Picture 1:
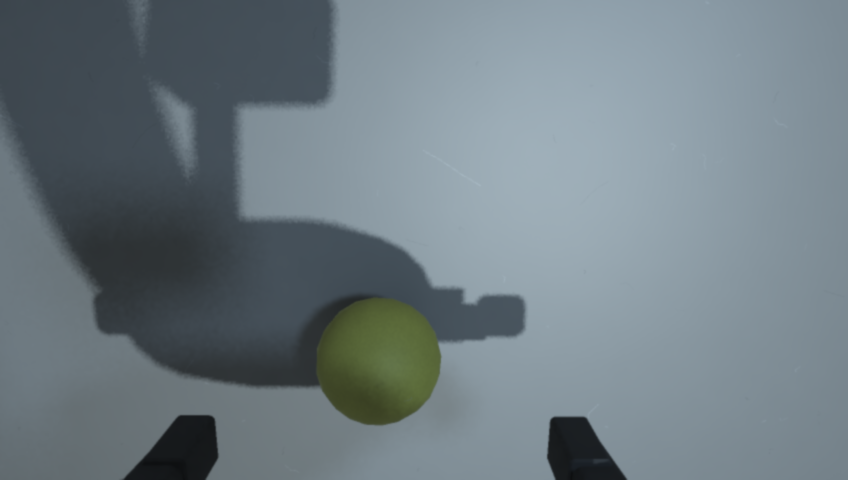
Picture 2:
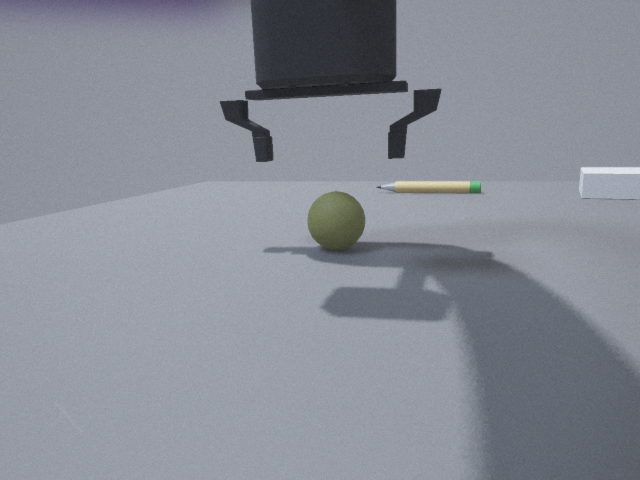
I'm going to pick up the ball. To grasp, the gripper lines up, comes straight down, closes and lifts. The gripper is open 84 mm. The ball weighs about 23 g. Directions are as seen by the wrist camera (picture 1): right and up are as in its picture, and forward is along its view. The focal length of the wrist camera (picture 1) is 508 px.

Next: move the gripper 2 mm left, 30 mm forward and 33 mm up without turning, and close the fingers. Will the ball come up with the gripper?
No.
